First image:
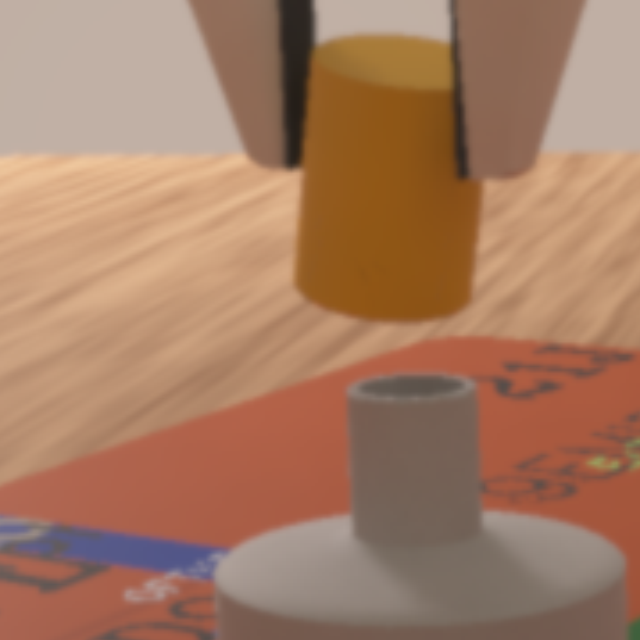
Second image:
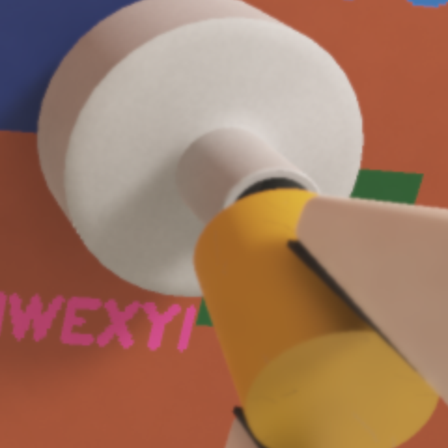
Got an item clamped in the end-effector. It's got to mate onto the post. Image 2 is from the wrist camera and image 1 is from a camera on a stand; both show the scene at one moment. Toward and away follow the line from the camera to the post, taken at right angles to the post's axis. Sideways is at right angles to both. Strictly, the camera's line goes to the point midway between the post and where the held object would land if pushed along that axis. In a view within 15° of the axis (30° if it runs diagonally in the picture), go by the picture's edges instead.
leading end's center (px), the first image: [381, 289]
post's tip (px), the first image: [411, 386]
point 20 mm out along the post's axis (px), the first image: [404, 200]
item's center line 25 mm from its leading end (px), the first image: [405, 61]
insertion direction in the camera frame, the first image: [0.05, 0.99, 0.13]
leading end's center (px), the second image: [273, 251]
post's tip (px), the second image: [271, 217]
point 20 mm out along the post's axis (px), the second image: [347, 288]
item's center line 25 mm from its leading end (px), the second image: [340, 400]
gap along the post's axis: 11.3 mm
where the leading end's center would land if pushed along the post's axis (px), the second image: [235, 214]
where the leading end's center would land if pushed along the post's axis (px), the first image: [386, 395]
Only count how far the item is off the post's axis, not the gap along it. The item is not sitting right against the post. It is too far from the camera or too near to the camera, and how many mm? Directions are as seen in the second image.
Too near to the camera, by 3.9 mm.
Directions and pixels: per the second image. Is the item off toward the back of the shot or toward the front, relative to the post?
Toward the front
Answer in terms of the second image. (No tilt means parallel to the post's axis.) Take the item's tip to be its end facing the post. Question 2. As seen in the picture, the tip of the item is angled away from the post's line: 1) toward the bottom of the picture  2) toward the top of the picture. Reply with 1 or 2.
2
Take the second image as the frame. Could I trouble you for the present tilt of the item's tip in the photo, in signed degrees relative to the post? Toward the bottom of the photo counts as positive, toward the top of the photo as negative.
-13°
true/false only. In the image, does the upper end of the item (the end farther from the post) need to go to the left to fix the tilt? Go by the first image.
true
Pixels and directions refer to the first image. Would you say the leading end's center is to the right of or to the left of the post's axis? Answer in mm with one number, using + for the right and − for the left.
-2.7
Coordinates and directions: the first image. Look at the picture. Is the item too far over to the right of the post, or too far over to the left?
left
